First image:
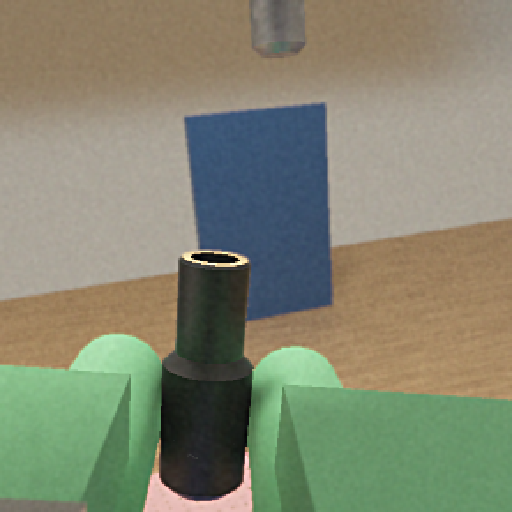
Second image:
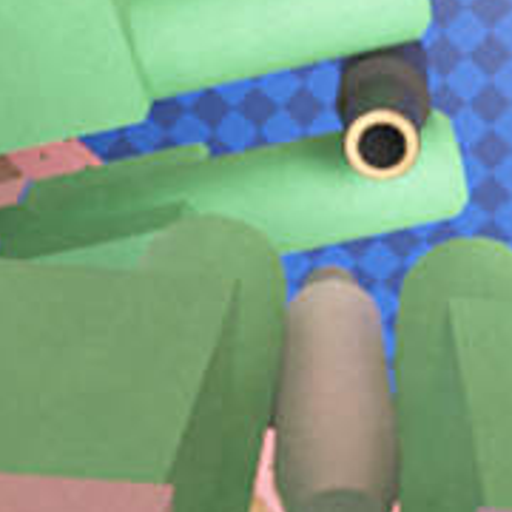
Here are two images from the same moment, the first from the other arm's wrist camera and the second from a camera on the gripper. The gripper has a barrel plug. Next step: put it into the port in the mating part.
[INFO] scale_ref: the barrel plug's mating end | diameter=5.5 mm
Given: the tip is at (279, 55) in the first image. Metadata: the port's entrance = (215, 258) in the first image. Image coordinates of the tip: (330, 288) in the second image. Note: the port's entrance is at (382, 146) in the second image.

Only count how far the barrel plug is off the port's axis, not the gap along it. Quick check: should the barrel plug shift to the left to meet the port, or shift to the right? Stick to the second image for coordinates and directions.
It should shift to the right.
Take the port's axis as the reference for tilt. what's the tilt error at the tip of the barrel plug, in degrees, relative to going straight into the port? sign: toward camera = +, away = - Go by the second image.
-9.6°
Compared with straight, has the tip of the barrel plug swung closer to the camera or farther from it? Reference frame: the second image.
farther
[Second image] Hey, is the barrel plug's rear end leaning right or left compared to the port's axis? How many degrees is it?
3.0° right
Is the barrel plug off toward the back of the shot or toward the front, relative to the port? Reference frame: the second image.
Toward the back
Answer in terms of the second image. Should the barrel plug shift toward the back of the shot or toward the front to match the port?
Toward the front
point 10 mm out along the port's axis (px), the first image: (220, 172)
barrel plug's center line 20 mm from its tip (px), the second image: (333, 366)
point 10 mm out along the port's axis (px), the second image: (381, 181)
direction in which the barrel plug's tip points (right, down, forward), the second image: [-0.09, -0.39, 0.92]
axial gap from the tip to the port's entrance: 22 mm
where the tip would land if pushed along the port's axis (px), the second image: (339, 197)
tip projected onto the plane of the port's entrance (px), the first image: (259, 273)
